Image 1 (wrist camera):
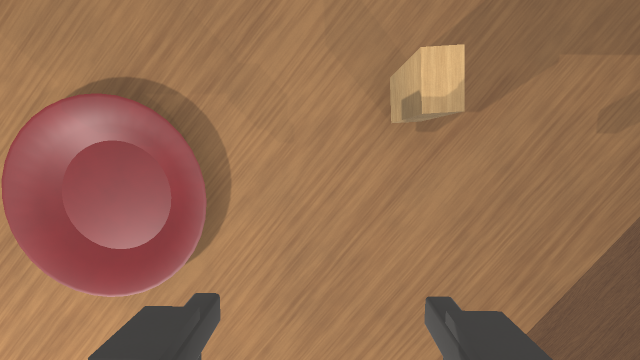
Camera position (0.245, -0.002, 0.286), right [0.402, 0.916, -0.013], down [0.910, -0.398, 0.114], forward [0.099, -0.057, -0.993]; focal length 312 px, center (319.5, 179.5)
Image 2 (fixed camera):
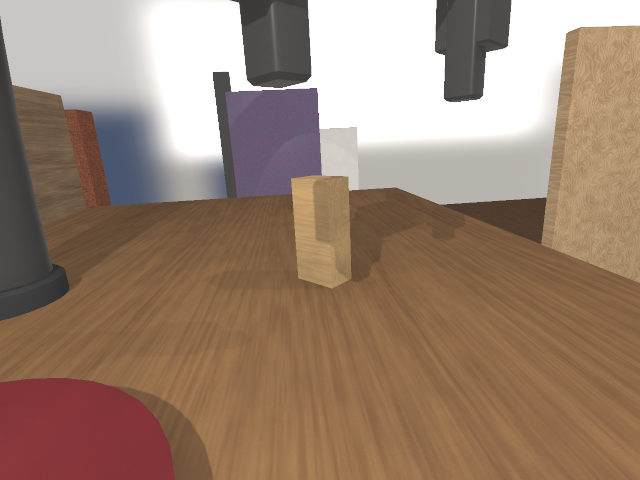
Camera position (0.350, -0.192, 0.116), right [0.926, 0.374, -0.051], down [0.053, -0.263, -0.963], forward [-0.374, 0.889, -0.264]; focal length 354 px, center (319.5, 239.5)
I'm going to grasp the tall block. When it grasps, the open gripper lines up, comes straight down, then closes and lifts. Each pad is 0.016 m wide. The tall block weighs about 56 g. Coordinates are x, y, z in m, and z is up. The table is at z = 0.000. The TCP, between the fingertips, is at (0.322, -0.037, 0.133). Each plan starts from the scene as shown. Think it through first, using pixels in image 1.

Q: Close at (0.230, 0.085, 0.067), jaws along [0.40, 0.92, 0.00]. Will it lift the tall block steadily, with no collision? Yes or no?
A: Open fingertips: (356, 70) and (511, 70)
Their height above the table: 0.067 m
Way in: clear.
The fingers overlap it by 0.022 m from their tips.
Width at the pads: 0.026 m
Once gripped, the pads press on it head-on.
Weight: about 56 g
Center of mass: (420, 91), 0.010 m horizontally from the middle of where it's gripped
The pads can hold that.
Answer: Yes

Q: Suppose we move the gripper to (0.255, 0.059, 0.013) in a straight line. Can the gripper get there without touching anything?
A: Path of the gripper's tip: (322, 307) to (393, 126)
Height above the table: 0.133 m to 0.013 m
After 0.151 m, the body of the gripper hits the tall block at (421, 113).
Answer: No.

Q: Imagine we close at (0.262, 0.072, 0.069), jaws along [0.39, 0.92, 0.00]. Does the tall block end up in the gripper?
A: Open fingertips: (355, 123) and (510, 120)
Their height above the table: 0.069 m
Way in: clear.
The fingers overlap it by 0.020 m from their tips.
Width at the pads: 0.025 m
Once gripped, the pads press on it head-on.
Weight: about 56 g
Center of mass: (420, 91), 0.019 m horizontally from the middle of where it's gripped
The pads can hold that.
Answer: Yes

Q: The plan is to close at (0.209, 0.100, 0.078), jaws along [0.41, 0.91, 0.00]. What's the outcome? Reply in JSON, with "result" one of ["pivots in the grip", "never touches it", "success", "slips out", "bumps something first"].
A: Open fingertips: (365, 25) and (531, 26)
Their height above the table: 0.078 m
Way in: clear.
Between the pads: nothing. They close 0.006 m to the side of it.
Answer: {"result": "never touches it"}

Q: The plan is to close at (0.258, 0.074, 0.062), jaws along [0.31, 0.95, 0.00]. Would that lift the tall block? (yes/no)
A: Open fingertips: (356, 124) and (506, 109)
Their height above the table: 0.062 m
Way in: clear.
The fingers overlap it by 0.026 m from their tips.
Width at the pads: 0.026 m
Once gripped, the pads press on it head-on.
Weight: about 56 g
Center of mass: (420, 91), 0.018 m horizontally from the middle of where it's gripped
The pads can hold that.
Answer: yes
